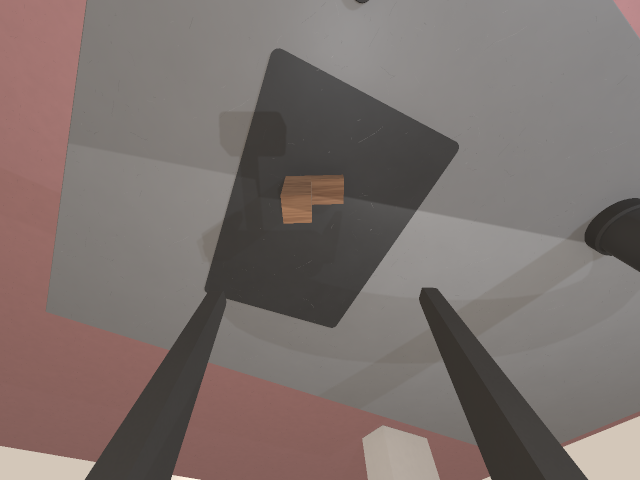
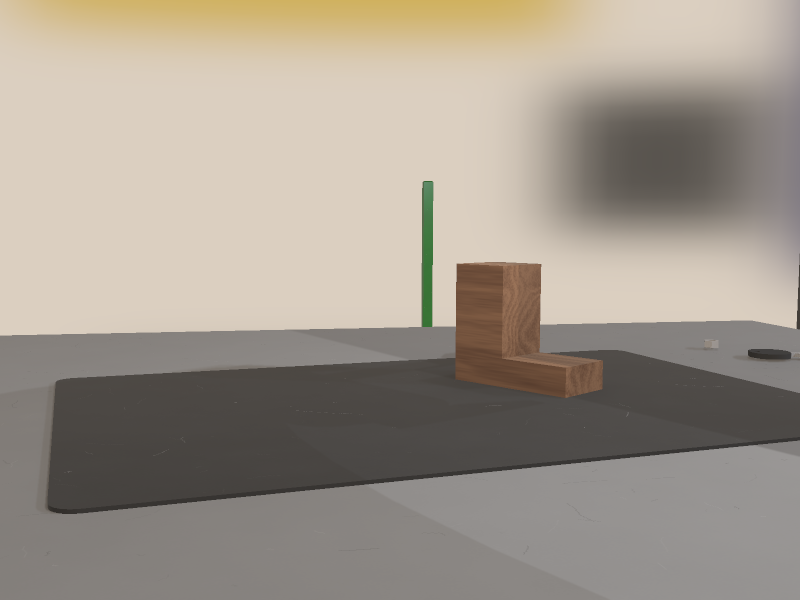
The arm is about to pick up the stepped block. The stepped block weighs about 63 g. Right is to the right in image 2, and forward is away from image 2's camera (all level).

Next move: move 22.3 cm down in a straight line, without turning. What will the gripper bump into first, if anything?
Nothing
